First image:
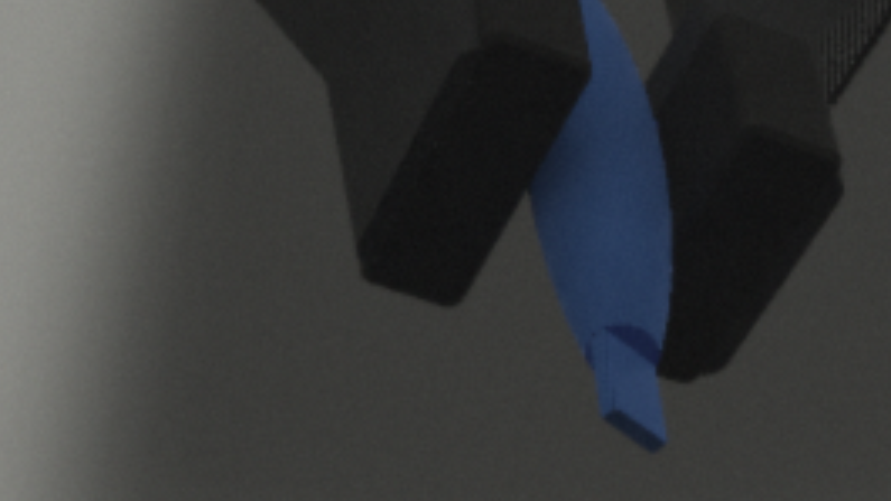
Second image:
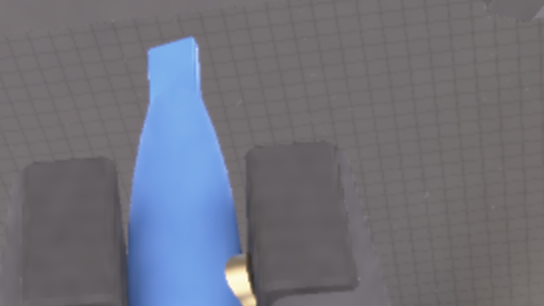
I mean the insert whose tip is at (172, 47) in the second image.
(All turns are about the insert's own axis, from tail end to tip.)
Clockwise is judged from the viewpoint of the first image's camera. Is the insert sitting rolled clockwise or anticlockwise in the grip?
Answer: Clockwise
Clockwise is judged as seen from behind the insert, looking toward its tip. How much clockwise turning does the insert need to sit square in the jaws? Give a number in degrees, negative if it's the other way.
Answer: 18
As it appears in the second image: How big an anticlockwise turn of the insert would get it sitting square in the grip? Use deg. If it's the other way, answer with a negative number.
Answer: -18
